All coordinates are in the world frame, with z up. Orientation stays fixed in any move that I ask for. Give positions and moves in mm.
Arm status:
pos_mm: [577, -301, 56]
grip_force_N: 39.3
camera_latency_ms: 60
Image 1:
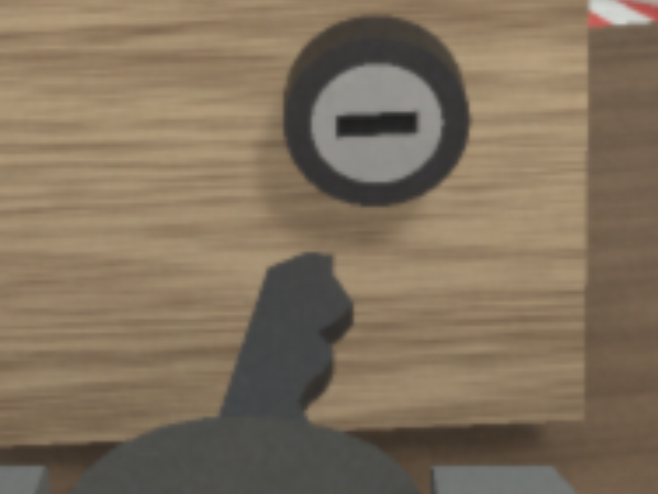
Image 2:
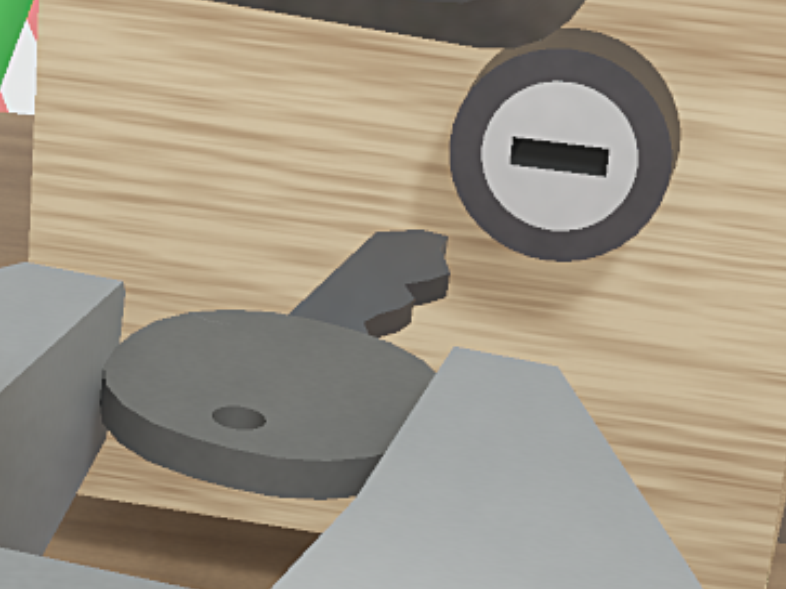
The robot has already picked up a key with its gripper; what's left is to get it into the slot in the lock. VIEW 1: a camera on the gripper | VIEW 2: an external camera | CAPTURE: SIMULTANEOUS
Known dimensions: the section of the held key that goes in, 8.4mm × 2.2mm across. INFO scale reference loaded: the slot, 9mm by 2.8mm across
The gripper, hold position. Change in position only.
[0, 0, 0]

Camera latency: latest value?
60 ms
